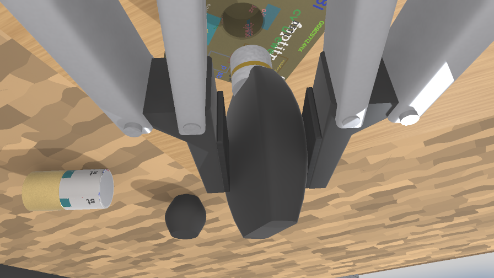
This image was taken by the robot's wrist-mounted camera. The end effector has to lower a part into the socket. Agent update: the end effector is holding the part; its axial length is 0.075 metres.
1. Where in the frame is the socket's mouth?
(242, 21)
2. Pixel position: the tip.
(250, 58)
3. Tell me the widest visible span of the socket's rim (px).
42
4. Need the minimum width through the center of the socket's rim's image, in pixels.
35
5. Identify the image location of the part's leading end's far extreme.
(250, 71)
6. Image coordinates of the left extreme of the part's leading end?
(231, 60)
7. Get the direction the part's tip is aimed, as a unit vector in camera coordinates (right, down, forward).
[-0.08, -0.87, 0.49]
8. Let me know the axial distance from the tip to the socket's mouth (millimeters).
14.4
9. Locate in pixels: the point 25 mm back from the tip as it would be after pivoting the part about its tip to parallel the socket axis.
(253, 102)
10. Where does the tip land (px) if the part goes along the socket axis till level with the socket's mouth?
(248, 36)
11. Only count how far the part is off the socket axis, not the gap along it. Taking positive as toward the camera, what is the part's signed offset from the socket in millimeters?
-8.4 mm
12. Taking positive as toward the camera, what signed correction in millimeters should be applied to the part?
+8.4 mm
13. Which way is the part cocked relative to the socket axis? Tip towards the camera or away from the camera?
Towards
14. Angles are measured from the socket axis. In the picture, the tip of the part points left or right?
left
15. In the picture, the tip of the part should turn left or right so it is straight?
right
